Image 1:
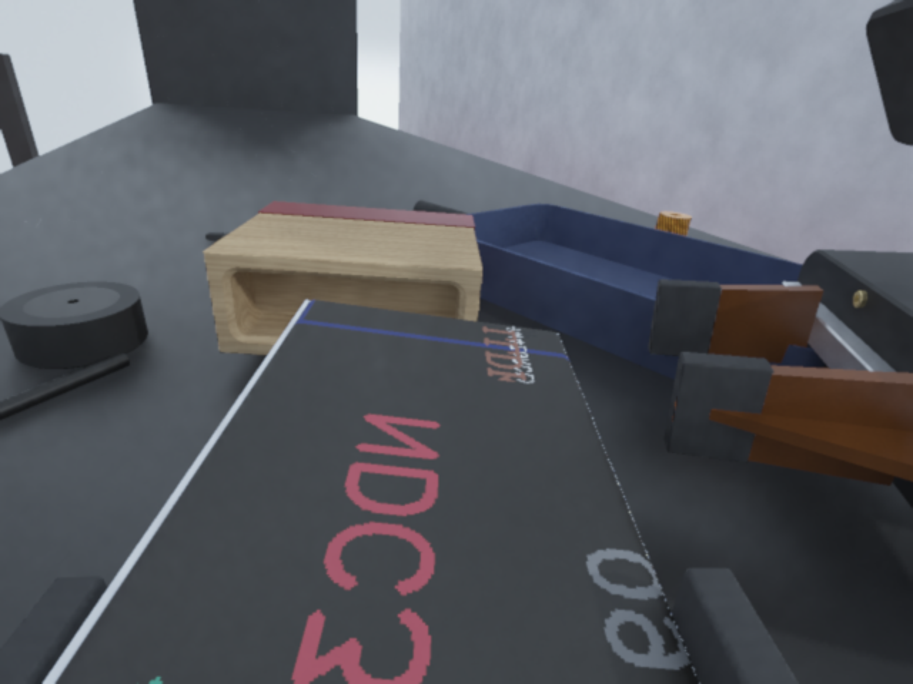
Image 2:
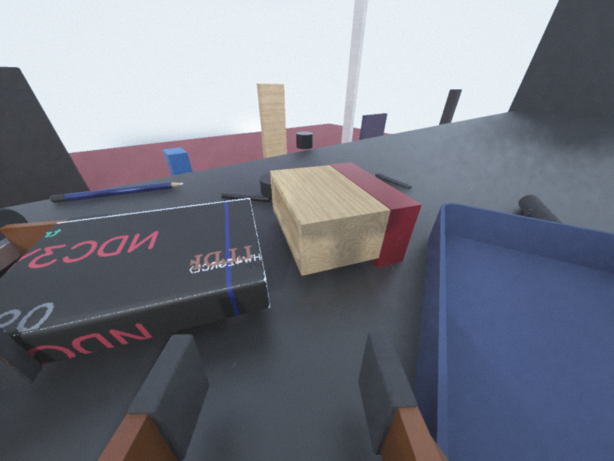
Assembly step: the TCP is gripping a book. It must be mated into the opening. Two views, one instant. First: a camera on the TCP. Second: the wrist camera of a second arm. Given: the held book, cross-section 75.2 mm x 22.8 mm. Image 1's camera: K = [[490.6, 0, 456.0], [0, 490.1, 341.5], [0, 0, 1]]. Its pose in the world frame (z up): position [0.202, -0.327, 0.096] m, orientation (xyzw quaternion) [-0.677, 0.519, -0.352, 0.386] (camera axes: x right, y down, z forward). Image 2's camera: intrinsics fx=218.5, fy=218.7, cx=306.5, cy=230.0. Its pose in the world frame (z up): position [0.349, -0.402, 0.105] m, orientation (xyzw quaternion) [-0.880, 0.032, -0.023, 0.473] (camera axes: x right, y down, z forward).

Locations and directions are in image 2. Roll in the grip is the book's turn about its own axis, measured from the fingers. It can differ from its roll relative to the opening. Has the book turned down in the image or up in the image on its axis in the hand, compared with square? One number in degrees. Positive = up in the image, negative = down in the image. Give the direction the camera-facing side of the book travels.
-8

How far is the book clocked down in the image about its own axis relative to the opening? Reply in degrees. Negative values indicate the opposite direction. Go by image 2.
4

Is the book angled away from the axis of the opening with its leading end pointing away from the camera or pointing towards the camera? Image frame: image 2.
Towards

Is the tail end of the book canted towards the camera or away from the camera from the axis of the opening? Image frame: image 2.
Away

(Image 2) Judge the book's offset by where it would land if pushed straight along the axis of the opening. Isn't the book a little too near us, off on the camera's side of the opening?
Yes

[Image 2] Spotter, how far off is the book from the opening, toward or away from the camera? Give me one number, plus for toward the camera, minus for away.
+24 mm
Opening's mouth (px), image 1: (346, 312)
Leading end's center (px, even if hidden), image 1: (431, 348)
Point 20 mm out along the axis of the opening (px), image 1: (334, 339)
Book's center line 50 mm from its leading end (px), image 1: (421, 461)
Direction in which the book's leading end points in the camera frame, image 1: [0.00, -0.47, 0.88]
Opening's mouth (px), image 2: (283, 214)
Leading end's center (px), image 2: (258, 244)
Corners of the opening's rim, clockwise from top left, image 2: (272, 181), (297, 228), (298, 260), (274, 206)
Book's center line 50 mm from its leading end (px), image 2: (163, 261)
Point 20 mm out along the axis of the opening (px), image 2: (255, 219)
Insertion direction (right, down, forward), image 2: [0.95, -0.17, 0.27]
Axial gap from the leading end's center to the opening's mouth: 22 mm
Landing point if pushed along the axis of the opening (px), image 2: (294, 237)
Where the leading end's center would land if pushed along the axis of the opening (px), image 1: (432, 318)
